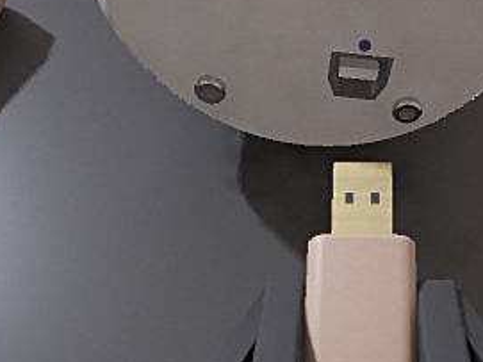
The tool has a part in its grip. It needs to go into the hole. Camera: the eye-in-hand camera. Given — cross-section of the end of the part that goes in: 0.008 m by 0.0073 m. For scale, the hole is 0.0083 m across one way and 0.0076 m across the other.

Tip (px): x=362, y=174
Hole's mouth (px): x=358, y=77
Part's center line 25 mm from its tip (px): x=360, y=343
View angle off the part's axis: 61°
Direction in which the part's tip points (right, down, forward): [0.02, -0.94, 0.33]
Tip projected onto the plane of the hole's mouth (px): x=361, y=63
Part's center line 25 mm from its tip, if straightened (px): x=365, y=331
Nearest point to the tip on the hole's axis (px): x=359, y=186
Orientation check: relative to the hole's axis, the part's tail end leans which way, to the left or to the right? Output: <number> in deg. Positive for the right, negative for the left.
-1
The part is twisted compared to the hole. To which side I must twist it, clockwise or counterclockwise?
Clockwise
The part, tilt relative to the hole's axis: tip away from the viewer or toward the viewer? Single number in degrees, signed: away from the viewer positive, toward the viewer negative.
-10
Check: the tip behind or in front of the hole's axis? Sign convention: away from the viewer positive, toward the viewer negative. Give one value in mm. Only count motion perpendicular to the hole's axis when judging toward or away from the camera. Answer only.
-2.7
